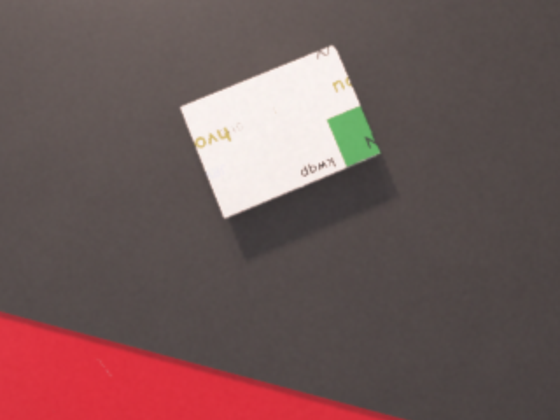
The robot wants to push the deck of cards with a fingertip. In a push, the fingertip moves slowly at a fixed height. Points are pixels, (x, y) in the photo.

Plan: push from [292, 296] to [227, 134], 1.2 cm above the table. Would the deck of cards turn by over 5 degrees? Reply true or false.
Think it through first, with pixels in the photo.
In the photo, it goes mostly up.
The center of mass is at [280, 131].
The push's line passes left of the center of mass.
Pushing up, left of the center of mass, turns it clockwise.
Answer: true
